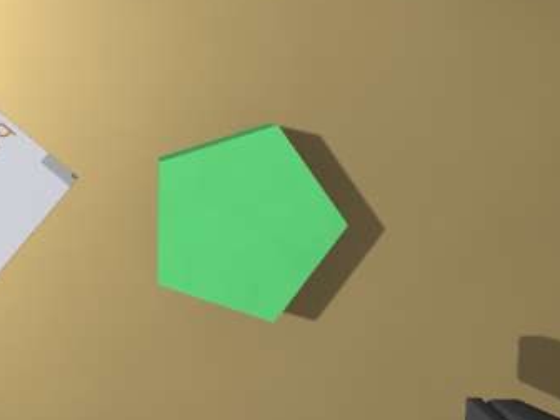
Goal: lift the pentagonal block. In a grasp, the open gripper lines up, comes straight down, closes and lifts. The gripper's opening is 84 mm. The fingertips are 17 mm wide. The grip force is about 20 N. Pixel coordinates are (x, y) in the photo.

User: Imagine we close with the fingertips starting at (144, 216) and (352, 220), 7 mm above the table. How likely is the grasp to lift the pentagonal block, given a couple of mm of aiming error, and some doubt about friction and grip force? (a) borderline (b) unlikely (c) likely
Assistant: c
